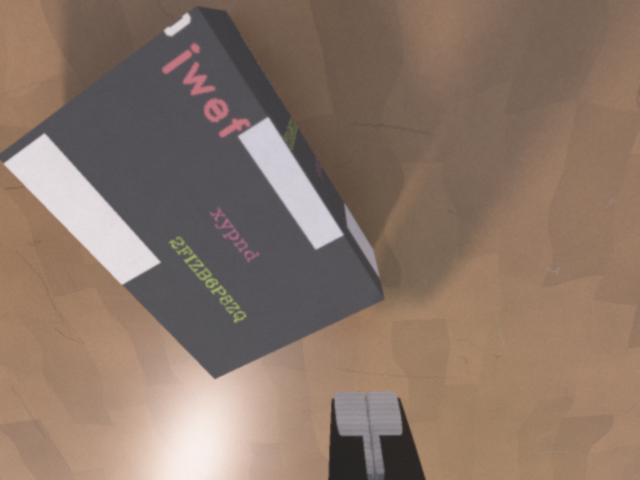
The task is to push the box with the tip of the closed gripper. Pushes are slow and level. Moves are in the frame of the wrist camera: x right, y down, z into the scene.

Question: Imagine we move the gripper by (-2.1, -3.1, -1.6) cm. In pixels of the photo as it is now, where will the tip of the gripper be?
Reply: (277, 297)

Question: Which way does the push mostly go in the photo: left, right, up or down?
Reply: up

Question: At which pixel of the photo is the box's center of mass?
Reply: (219, 211)

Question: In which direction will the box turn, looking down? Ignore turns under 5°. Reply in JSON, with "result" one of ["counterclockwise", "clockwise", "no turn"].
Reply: {"result": "no turn"}
